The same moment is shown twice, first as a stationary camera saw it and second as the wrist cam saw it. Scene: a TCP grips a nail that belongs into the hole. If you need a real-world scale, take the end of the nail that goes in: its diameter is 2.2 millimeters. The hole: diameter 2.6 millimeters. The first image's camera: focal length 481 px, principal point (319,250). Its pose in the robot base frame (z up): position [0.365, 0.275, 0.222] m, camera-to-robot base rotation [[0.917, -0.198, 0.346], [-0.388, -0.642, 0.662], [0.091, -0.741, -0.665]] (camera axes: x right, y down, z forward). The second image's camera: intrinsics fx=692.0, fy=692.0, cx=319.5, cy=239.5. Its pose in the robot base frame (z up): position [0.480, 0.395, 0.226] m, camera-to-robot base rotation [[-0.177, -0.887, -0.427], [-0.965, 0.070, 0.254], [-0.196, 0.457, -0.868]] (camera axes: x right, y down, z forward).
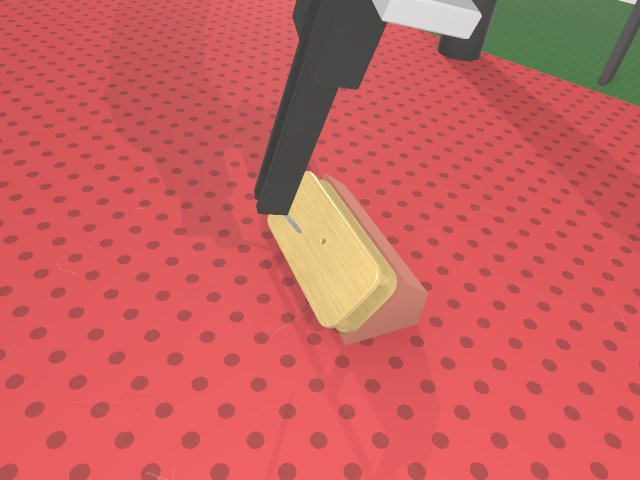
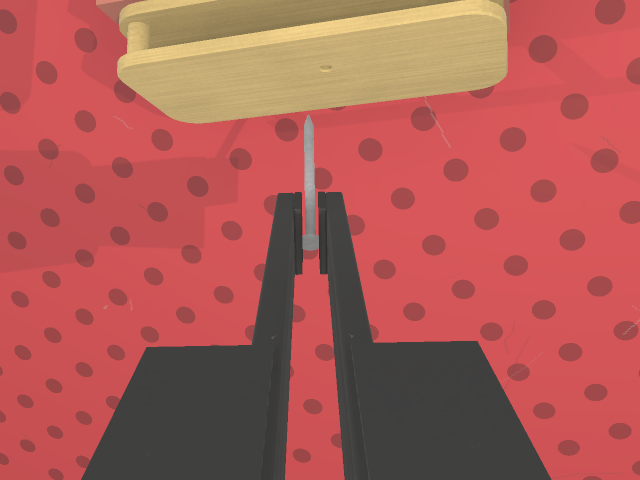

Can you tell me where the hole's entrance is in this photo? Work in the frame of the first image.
(323,241)

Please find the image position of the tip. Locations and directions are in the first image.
(301,233)

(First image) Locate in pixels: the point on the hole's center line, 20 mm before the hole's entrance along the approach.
(293,227)

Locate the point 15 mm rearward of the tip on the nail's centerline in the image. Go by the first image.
(287,217)

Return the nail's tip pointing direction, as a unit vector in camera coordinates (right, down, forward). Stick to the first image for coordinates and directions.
[0.38, 0.46, 0.81]

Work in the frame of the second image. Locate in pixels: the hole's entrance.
(326,68)

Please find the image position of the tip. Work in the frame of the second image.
(308,114)

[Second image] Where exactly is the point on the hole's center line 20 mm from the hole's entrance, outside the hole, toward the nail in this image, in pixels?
(327,153)

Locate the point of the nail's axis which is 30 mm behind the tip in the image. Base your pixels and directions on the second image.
(310,223)

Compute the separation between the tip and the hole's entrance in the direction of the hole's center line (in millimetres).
9.1 mm

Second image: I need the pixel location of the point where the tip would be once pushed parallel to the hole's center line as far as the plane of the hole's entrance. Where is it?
(307,78)

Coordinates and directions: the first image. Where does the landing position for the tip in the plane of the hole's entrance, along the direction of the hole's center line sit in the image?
(314,239)

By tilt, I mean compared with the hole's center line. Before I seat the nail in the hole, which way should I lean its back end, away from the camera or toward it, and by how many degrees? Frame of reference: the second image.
Away from the camera, by 20 degrees.

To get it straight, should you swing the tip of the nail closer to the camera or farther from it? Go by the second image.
closer

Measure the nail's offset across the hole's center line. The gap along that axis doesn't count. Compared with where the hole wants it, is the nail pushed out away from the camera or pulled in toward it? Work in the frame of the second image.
Pushed out

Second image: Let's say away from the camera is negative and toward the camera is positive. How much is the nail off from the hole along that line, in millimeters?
-4.8 mm

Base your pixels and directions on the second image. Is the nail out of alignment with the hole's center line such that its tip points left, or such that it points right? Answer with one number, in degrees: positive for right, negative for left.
0

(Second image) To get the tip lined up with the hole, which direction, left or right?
Right

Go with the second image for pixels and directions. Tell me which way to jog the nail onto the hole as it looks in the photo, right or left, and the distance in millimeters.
Right, 4.2 millimeters
